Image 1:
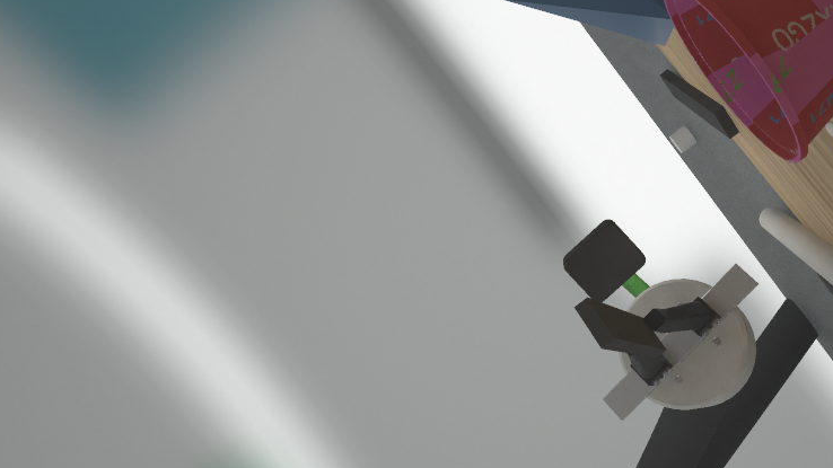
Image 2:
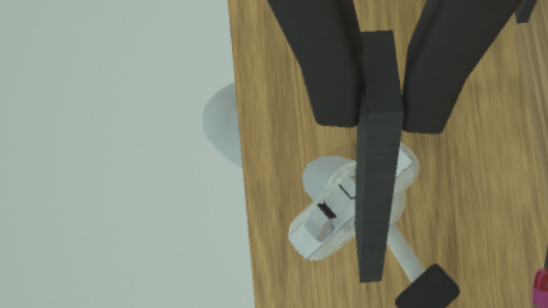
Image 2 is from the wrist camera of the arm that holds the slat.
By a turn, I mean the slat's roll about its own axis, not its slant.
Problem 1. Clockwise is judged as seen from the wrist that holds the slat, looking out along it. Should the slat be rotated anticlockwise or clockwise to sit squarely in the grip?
clockwise
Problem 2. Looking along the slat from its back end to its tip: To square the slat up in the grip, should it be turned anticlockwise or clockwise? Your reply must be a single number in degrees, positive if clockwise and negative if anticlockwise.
+9
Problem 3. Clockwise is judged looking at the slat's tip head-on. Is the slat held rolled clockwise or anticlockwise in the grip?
clockwise
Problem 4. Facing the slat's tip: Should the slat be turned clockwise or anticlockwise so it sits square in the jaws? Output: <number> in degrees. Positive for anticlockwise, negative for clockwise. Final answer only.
+9
